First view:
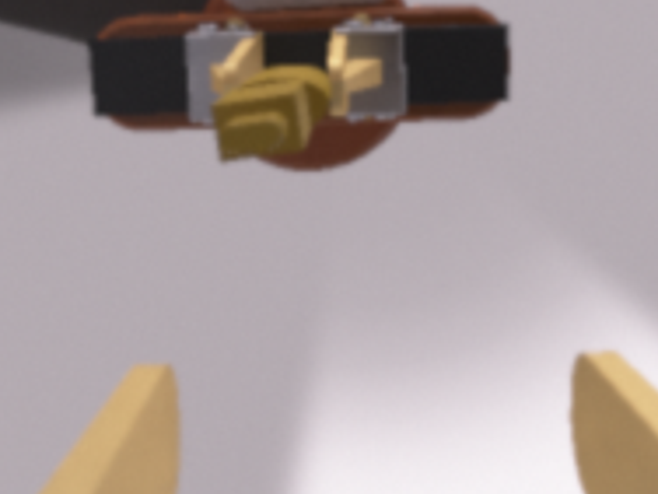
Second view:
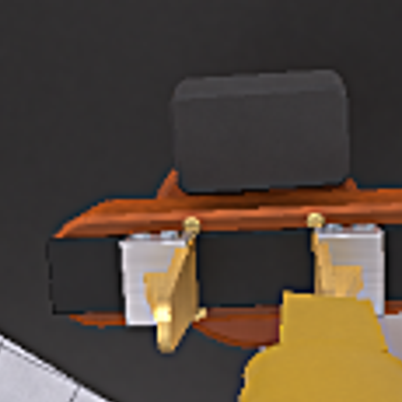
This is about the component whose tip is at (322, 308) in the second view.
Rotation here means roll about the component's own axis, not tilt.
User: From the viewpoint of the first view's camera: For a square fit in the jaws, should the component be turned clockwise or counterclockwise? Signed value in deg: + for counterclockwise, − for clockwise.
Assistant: -6
